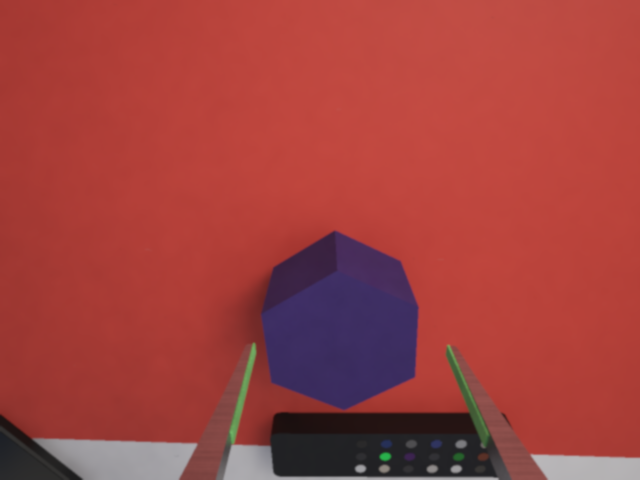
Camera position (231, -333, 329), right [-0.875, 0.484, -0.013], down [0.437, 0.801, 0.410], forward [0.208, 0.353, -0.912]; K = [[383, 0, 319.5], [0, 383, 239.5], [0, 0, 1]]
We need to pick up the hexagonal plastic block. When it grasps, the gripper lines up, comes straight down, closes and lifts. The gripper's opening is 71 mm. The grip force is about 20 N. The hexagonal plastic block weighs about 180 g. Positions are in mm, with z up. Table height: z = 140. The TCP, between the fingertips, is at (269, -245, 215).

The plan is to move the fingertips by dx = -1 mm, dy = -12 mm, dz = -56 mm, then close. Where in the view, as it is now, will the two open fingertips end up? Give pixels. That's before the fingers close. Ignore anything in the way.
(262, 254) and (405, 255)

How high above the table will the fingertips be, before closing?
19 mm

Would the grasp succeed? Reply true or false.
false

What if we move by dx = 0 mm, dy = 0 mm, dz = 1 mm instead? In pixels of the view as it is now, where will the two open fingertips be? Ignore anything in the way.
(255, 349) and (446, 350)

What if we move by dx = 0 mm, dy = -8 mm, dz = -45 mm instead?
(261, 272) and (412, 273)

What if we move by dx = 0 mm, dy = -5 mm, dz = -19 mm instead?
(256, 309) and (428, 310)

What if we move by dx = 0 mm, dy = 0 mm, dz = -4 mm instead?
(257, 340) and (442, 341)

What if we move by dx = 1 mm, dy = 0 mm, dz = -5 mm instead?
(255, 339) and (439, 341)

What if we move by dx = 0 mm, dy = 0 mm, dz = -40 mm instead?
(269, 290) and (421, 291)
